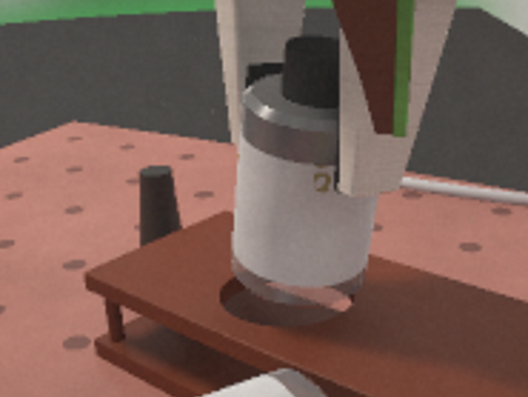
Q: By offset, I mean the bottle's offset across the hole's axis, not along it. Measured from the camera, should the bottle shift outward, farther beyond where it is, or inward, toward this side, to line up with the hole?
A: Outward
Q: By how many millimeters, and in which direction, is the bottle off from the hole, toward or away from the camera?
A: 5.6 mm toward the camera
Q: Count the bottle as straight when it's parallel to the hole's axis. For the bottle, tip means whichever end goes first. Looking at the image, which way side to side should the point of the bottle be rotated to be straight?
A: Right
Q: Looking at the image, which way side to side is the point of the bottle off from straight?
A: Left
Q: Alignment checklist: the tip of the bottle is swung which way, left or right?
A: left
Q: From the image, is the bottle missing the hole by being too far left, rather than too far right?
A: No
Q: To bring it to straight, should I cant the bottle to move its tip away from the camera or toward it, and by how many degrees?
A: Tip toward the camera, 7°
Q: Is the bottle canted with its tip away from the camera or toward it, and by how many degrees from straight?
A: Tip away from the camera, 7°
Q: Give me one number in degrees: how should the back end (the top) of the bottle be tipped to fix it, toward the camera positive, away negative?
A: -7°
